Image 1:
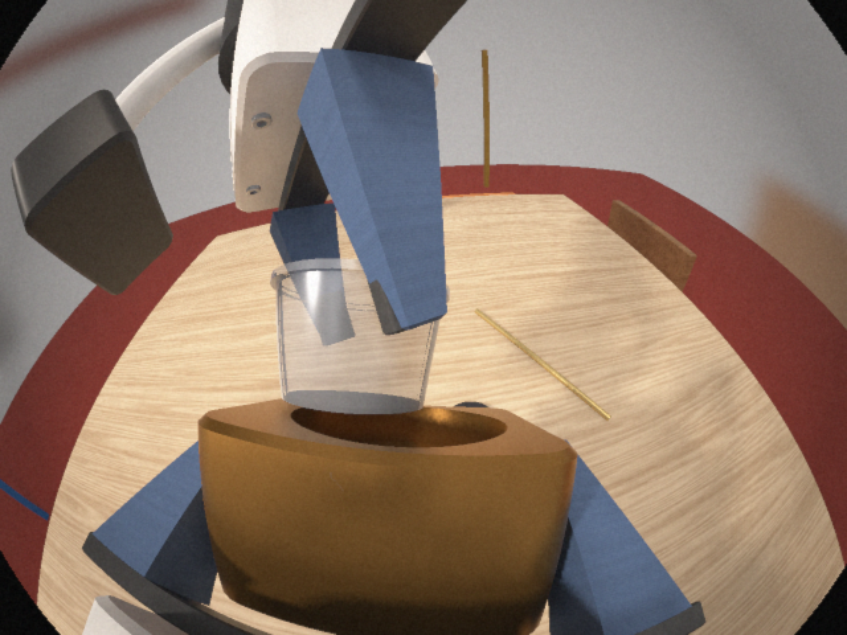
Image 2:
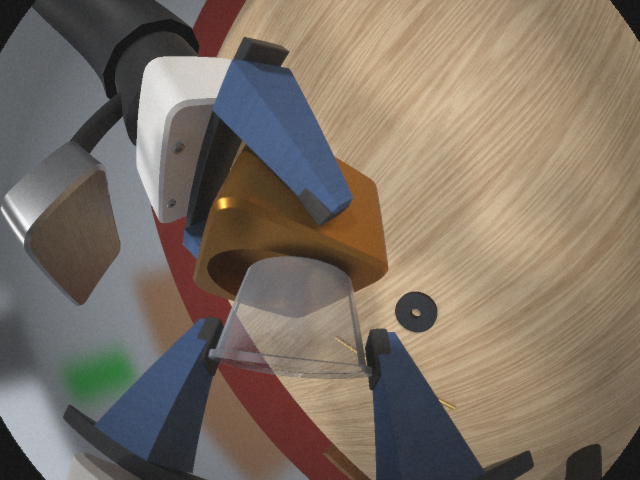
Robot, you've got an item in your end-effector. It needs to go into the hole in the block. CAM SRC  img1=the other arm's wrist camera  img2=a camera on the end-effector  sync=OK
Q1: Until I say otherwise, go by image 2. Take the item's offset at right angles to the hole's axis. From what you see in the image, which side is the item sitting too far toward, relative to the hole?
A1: The right
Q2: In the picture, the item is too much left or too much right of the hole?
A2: Too much right
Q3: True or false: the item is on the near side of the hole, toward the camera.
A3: True
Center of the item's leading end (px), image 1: [352, 401]
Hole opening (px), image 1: [399, 419]
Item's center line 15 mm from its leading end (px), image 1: [355, 344]
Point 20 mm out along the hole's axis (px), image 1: [403, 334]
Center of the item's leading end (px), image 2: [298, 285]
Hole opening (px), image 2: [269, 285]
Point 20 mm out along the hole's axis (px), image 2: [260, 336]
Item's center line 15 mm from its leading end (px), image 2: [294, 327]
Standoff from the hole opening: 2 mm
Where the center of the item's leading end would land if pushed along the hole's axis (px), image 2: [299, 279]
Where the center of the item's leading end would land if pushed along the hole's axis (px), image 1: [352, 410]
